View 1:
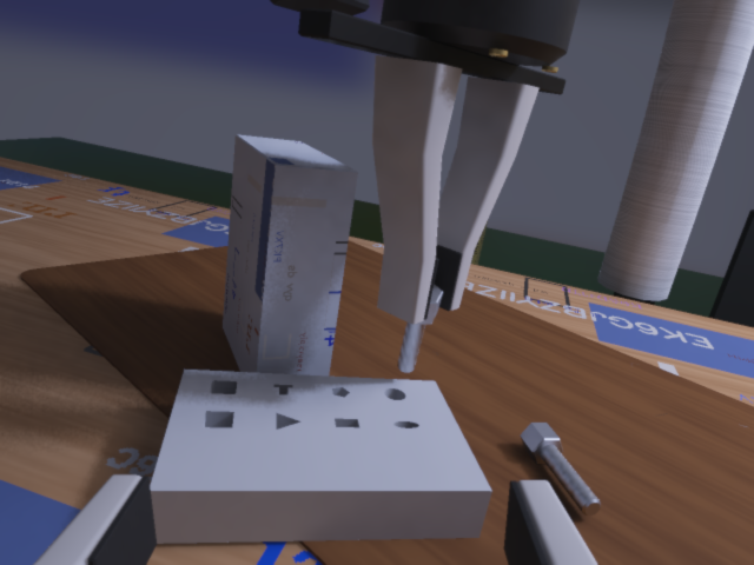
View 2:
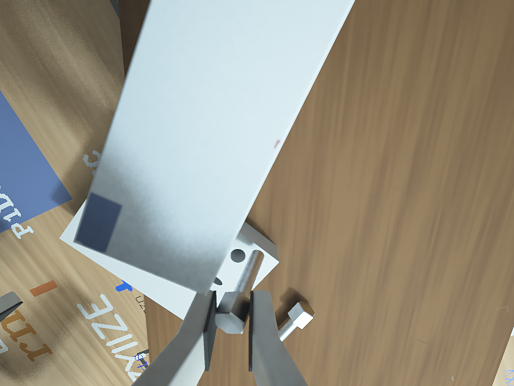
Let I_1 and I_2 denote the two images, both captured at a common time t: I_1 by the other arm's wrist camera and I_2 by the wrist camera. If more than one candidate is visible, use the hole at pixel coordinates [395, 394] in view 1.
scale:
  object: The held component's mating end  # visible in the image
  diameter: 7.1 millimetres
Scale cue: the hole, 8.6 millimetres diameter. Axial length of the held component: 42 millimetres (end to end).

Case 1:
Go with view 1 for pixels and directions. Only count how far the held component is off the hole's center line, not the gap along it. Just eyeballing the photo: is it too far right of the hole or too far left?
It's too far right.

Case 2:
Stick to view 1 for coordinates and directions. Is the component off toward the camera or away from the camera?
away from the camera

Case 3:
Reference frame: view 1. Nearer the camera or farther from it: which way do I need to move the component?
Nearer the camera.

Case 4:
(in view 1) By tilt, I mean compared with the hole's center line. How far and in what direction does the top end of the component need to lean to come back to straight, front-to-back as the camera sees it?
20.8° away from the camera
